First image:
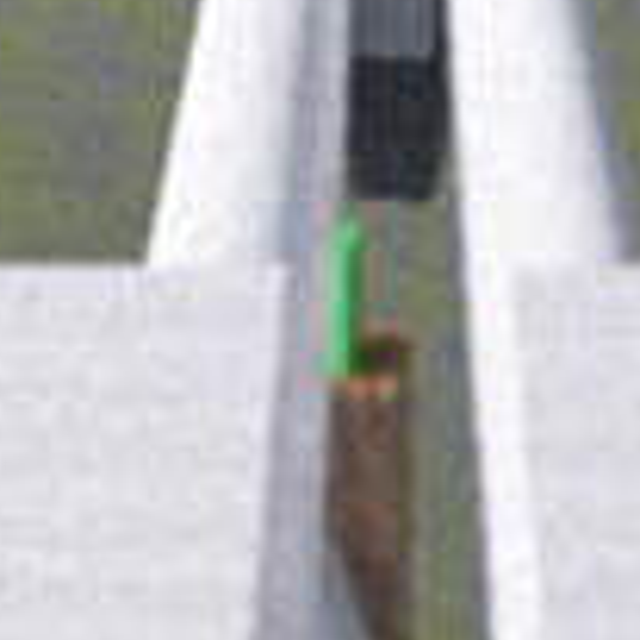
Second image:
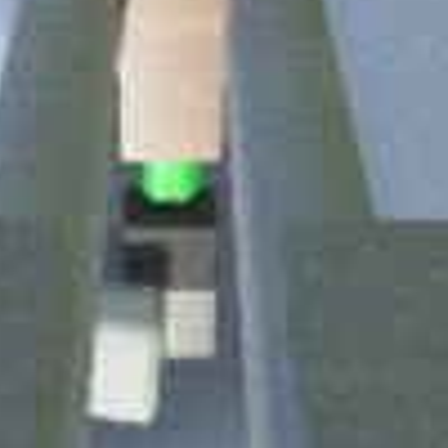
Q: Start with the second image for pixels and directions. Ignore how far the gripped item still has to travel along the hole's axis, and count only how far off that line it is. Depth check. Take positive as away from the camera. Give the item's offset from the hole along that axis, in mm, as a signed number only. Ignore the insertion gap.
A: -4

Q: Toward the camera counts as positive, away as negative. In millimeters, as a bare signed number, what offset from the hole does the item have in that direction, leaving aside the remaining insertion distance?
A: 4
